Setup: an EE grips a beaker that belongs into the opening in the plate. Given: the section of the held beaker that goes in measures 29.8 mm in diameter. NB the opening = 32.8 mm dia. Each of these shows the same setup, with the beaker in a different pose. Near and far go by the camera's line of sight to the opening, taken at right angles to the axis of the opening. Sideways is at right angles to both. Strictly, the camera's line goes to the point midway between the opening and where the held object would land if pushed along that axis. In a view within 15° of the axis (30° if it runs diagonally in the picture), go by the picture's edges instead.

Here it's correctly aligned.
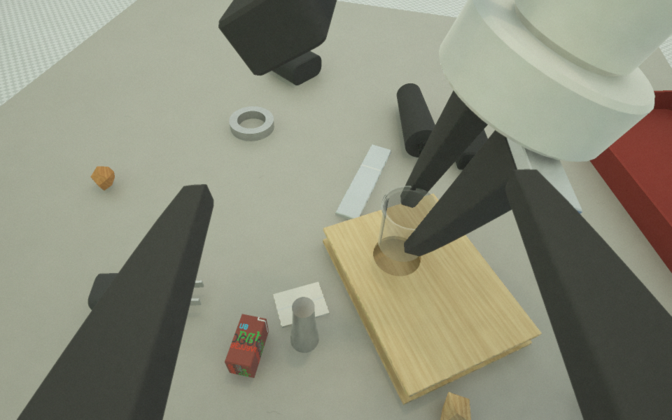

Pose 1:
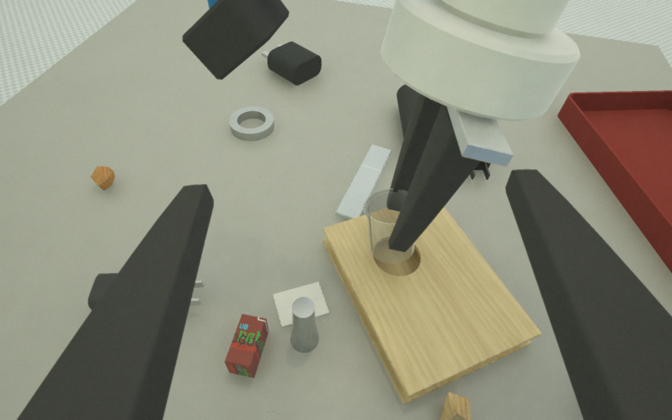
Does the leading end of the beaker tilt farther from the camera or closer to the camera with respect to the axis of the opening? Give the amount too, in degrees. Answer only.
Closer, 7°

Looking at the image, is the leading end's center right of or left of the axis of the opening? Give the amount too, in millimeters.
Left, 4.9 mm
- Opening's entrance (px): [396, 255]
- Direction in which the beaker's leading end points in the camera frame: [0.09, 0.76, 0.65]

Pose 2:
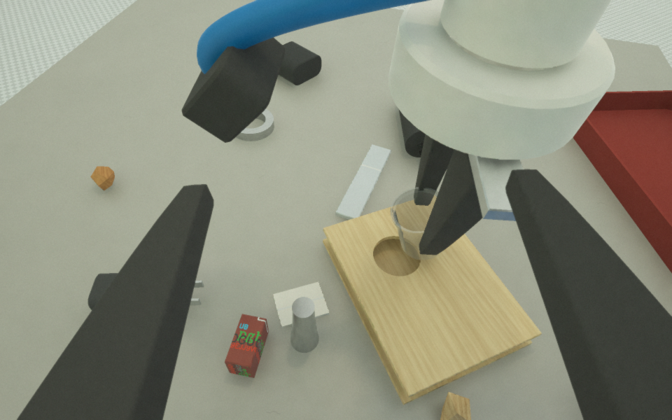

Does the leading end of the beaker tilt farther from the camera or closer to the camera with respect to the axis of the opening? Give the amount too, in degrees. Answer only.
Farther, 9°

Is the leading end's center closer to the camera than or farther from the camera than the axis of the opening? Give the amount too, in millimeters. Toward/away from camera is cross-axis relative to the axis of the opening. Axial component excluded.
Farther, 10.4 mm

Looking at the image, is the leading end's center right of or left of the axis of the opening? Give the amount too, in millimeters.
Right, 13.5 mm
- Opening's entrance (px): [396, 255]
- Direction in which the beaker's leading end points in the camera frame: [0.24, 0.58, 0.78]

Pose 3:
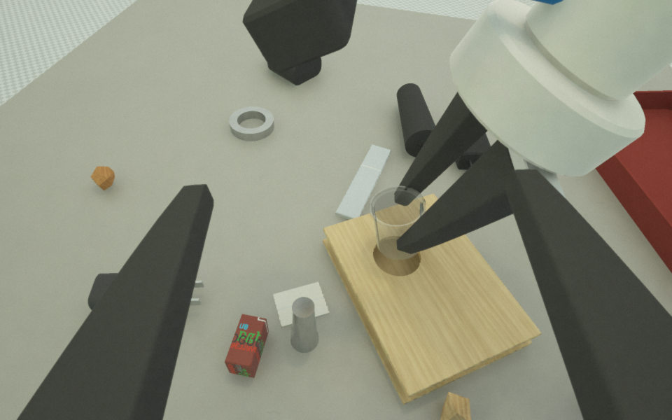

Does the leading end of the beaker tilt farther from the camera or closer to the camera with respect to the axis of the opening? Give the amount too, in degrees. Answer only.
0°

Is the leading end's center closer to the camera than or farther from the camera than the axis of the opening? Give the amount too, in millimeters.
Farther, 4.5 mm
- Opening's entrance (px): [396, 255]
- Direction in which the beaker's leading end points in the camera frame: [0.14, 0.68, 0.72]

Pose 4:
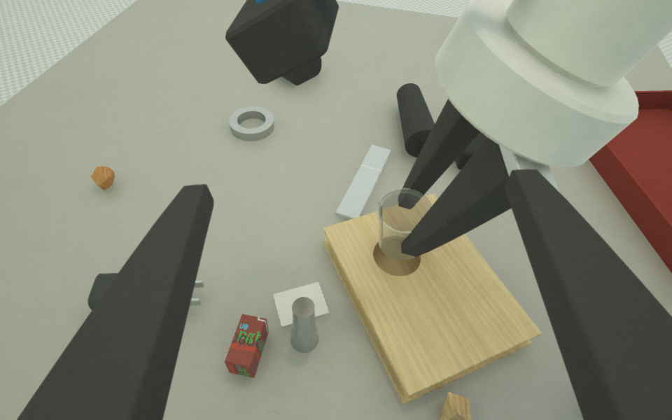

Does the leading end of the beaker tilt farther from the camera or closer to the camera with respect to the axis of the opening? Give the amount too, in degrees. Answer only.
Farther, 5°

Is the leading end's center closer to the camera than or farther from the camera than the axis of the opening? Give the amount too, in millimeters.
Farther, 6.0 mm
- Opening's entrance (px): [396, 255]
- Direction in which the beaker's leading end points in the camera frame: [0.05, 0.60, 0.80]

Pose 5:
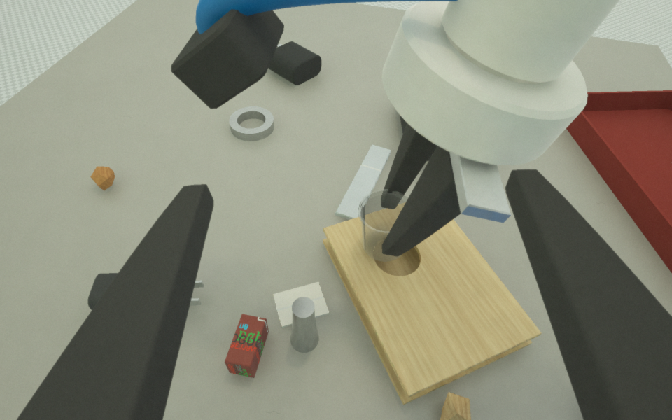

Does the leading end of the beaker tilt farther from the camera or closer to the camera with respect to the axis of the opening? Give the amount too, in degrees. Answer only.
Farther, 3°

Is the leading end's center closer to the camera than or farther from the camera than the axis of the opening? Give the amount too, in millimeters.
Farther, 4.0 mm

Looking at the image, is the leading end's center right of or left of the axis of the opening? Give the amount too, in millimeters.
Left, 10.4 mm
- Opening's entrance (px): [396, 255]
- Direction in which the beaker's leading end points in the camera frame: [0.06, 0.63, 0.78]

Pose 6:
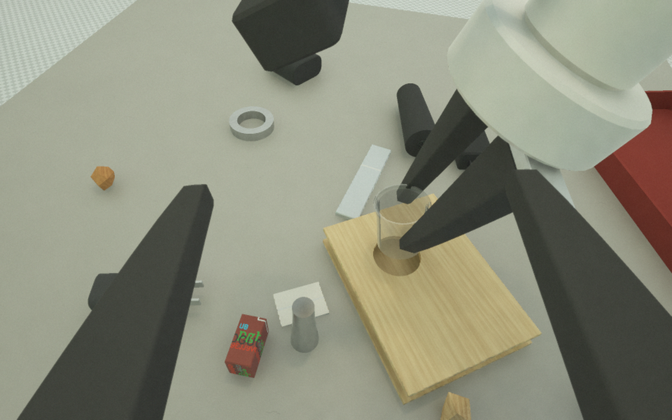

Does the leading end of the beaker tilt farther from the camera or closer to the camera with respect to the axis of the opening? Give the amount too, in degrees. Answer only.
Closer, 2°

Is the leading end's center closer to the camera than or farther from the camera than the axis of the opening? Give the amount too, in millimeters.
Farther, 2.3 mm

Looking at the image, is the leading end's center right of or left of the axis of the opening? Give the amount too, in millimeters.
Left, 0.8 mm
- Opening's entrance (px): [396, 255]
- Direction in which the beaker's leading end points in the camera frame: [0.07, 0.69, 0.72]
